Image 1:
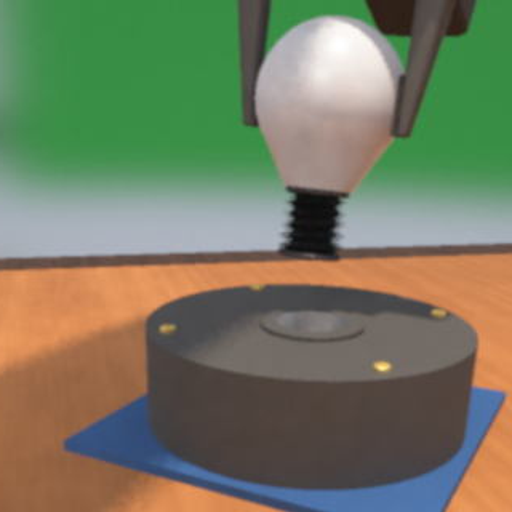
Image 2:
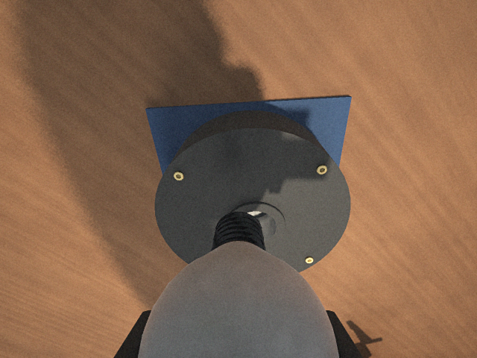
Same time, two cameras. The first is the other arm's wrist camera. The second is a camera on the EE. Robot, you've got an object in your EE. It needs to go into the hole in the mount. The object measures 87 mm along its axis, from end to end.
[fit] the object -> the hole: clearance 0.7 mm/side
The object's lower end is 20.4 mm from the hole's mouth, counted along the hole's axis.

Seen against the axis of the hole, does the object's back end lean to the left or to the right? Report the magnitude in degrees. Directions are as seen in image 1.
5° right
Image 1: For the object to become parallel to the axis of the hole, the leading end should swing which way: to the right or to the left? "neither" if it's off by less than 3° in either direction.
right
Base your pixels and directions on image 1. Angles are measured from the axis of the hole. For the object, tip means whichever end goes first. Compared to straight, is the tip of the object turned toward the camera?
Yes
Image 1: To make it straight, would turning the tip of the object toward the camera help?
No
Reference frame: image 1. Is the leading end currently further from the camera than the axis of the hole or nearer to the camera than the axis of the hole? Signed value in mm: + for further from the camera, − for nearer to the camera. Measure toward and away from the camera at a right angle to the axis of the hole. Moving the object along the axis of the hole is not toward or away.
19
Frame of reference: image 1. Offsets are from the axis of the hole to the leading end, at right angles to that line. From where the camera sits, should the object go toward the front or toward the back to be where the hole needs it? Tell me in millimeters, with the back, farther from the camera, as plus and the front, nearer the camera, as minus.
-19 mm
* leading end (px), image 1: (308, 257)
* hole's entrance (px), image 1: (312, 321)
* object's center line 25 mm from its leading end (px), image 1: (317, 192)
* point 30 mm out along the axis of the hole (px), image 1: (316, 242)
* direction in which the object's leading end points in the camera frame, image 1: [-0.12, 0.96, 0.25]
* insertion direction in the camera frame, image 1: [-0.02, 0.93, 0.37]
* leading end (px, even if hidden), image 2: (238, 231)
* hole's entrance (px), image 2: (255, 227)
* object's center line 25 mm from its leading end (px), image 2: (238, 264)
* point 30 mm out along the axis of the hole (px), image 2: (257, 266)
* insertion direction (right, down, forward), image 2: [0.02, -0.50, 0.86]
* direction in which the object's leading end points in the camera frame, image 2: [0.00, -0.37, 0.93]
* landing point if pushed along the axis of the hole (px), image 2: (239, 208)
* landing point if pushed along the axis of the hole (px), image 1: (306, 307)
